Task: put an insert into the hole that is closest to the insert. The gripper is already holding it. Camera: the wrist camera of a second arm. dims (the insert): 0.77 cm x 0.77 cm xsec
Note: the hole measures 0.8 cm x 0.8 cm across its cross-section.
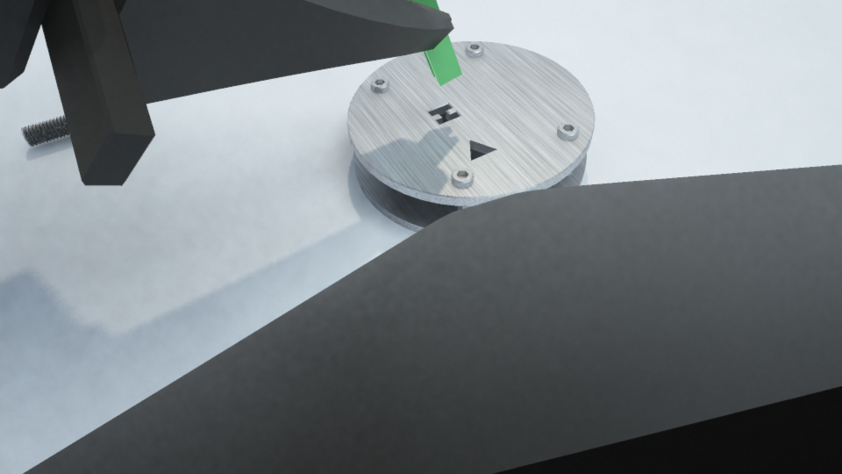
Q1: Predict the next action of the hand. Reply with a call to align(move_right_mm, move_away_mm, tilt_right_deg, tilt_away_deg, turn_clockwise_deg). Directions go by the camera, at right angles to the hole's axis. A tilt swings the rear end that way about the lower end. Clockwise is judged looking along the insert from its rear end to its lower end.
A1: align(-1.1, 3.3, 16, 6, -8)
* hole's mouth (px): (444, 113)
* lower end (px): (446, 74)
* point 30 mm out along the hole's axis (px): (442, 33)
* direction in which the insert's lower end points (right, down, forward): [0.32, 0.52, 0.79]
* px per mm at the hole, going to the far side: 1.9
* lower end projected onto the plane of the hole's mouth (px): (447, 119)
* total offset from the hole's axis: 3.5 mm
